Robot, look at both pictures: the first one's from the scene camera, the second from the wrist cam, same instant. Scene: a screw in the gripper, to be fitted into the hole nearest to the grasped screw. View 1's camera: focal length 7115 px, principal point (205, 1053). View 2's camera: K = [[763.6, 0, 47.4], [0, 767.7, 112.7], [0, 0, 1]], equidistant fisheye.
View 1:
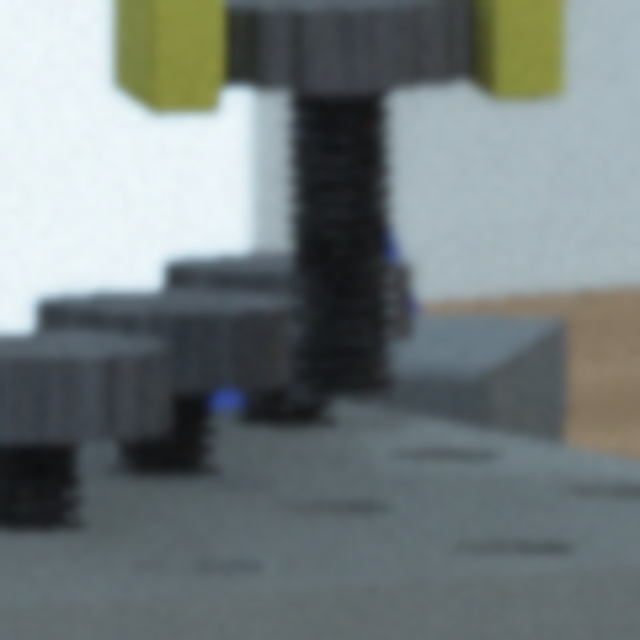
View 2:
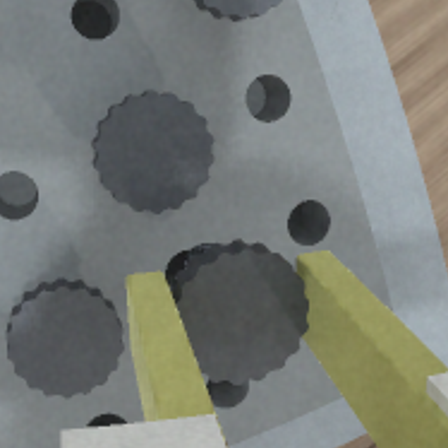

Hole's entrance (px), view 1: (331, 507)
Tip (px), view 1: (342, 395)
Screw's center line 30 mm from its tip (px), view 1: (337, 47)
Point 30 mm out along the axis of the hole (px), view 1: (336, 157)
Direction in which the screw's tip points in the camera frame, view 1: [0.02, 0.97, 0.24]
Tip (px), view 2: (205, 265)
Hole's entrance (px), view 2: (188, 273)
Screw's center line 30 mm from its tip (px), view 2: (236, 310)
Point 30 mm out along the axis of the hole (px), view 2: (220, 312)
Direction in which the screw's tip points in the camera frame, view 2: [0.02, -0.07, 1.00]
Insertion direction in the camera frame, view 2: [-0.02, -0.03, 1.00]
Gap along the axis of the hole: 9.2 mm
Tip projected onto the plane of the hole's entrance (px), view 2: (196, 255)
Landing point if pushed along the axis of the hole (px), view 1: (341, 501)
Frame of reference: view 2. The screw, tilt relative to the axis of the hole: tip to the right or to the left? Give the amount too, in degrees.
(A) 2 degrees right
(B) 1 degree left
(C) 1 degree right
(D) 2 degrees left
A
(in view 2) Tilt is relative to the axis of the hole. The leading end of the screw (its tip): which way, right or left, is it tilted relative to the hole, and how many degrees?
Right, 2°
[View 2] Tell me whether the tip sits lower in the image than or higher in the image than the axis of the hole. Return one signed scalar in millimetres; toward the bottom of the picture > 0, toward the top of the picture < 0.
-3.9
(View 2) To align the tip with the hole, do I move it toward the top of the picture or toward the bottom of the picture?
Down
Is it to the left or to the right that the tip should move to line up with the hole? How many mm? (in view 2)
Left, 1.6 mm
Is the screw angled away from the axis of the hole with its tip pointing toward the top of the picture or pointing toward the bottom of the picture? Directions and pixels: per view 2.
Up
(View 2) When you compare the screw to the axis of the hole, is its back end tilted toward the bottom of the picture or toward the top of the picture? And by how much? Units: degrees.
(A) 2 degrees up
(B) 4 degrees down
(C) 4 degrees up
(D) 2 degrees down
D
